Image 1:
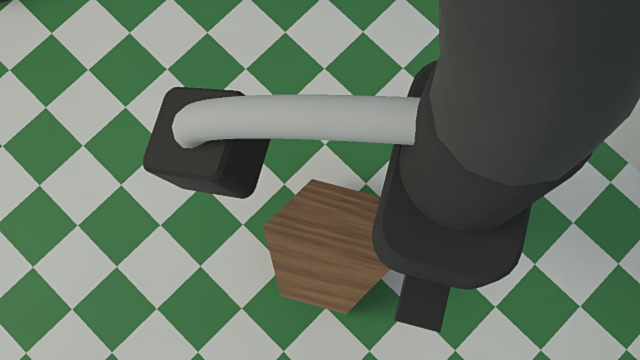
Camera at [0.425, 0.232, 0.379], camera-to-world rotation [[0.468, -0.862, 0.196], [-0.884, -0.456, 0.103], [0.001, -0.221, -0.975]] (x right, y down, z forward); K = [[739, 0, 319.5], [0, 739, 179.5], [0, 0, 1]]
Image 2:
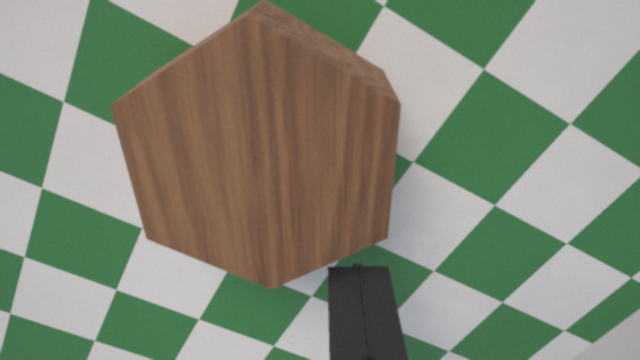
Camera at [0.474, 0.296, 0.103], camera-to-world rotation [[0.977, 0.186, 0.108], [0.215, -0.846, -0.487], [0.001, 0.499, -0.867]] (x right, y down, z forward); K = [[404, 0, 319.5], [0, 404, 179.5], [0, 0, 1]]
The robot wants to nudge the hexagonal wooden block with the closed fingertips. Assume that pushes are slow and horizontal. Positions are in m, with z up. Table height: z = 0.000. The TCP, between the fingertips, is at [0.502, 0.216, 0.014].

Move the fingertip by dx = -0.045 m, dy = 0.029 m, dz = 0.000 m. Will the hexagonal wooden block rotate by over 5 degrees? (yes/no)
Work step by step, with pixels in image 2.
The push goes from [356, 276] to [212, 162].
In image 2, it goes mostly left.
The center of mass is at [268, 152].
The push's line passes below the center of mass.
Pushing left, below the center of mass, turns it clockwise.
Answer: yes
